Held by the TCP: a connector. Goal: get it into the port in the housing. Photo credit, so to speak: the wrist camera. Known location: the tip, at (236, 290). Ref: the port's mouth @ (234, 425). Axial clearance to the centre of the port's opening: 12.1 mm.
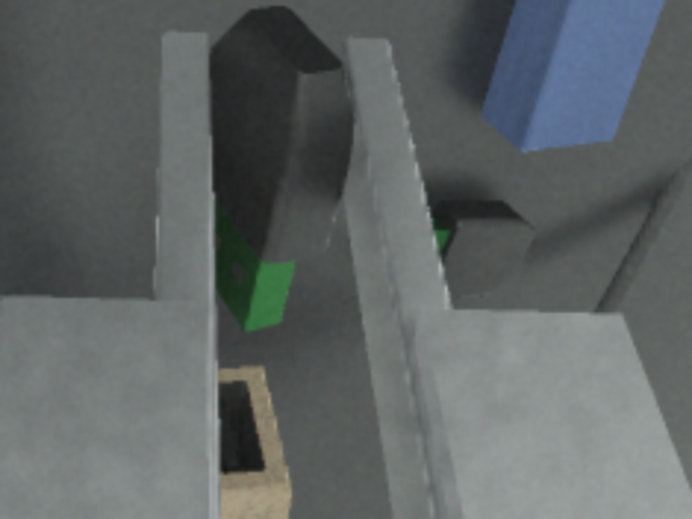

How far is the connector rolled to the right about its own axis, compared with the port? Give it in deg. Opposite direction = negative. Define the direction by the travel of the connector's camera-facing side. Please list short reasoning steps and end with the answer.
Across its tip, its midline runs from (218, 295) to (254, 286)
Matched to the port, that would run from (216, 290) to (256, 291)
So it's rolled about 19° to the right
=> 19
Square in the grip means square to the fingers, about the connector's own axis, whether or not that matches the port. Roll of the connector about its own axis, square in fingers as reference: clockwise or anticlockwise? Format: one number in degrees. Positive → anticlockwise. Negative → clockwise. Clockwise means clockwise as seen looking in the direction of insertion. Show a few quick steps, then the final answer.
Across its tip, its midline runs from (218, 295) to (254, 286)
Square in the fingers, that would run from (215, 288) to (256, 293)
So it's rolled about 27° anticlockwise
=> 27
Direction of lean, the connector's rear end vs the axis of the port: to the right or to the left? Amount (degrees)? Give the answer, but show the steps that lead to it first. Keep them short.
Tip at (236, 290)
30 mm back along its center line: (288, 62)
If it were straight, that would be at (255, 62)
The difference has a component of 32.7 px to the right
At about 10.48 px/mm, that's 32.7 / 10.48 = 3.1 mm
Its rear end leans asin(3.1 / 30) = 6° that way, so its tip points to the left
=> right, 6°
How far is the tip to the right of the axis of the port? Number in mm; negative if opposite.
-1.1
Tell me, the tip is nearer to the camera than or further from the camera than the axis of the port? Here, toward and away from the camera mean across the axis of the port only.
further
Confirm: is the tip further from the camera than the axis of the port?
yes
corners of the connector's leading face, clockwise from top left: (193, 258), (228, 250), (281, 324), (244, 334)
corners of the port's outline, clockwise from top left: (203, 383), (246, 380), (266, 470), (220, 474)
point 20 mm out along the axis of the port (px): (246, 292)
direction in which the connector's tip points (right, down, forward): [-0.14, 0.82, 0.55]
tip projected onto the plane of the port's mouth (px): (229, 367)
